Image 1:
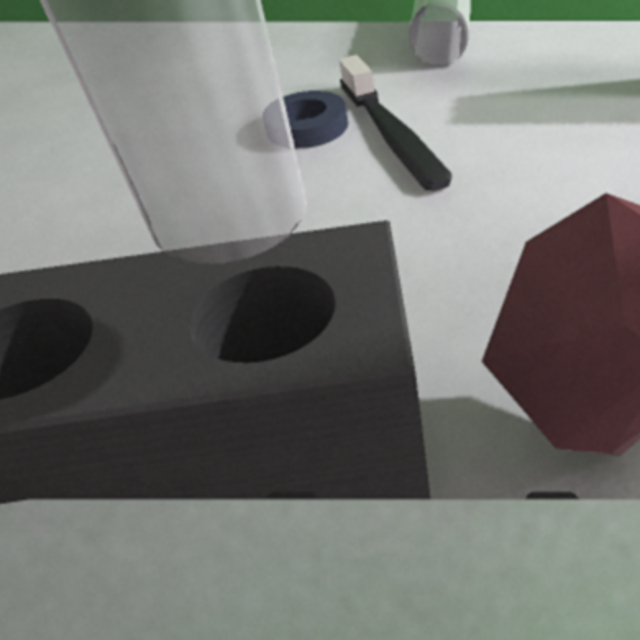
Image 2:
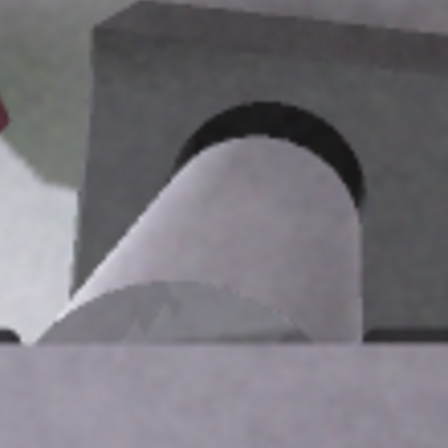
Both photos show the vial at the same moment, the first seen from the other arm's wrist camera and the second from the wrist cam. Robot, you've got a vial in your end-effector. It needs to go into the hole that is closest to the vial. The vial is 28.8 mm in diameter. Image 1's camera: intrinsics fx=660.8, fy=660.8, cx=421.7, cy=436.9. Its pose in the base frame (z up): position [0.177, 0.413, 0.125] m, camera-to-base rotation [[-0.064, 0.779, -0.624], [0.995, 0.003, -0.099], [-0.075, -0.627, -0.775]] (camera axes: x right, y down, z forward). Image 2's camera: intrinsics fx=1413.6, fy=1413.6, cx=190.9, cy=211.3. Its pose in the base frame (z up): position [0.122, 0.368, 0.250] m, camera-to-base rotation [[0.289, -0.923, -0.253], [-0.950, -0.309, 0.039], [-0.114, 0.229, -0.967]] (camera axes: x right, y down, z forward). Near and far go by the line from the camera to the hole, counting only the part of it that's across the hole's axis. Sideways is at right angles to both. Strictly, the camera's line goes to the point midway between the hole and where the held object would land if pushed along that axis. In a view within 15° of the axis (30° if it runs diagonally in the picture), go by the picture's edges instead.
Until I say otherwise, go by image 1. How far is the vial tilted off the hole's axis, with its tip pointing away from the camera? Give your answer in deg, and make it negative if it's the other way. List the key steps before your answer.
If it were straight, the vial would be seen about 60° from end-on
It's seen about 57° from end-on
Its tail end leans 60 - 57 = 3° towards the camera, so its tip points away from the camera
Final answer: 3
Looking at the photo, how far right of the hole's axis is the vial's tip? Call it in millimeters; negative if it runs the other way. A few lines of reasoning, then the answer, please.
Tip at (230, 217), hole at (263, 311)
Gap along the axis ≈ 22.3 mm
Pushed straight in, it lands at (262, 310)
Its miss has a component of 0.5 px left
Scale that way ≈ 4.8 px/mm
Offset = 0.5 / 4.8 = 0.1 mm
Final answer: -0.1
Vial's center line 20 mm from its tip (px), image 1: (193, 111)
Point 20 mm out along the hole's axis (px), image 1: (235, 228)
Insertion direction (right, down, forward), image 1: [0.08, 0.63, 0.78]
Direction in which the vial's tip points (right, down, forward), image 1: [0.06, 0.59, 0.81]
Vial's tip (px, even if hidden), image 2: (257, 237)
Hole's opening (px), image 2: (266, 200)
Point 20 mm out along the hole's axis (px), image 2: (257, 231)
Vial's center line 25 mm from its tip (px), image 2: (243, 276)
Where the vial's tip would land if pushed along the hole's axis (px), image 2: (267, 202)
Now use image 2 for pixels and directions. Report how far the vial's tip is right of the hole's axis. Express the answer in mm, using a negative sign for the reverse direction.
0.2
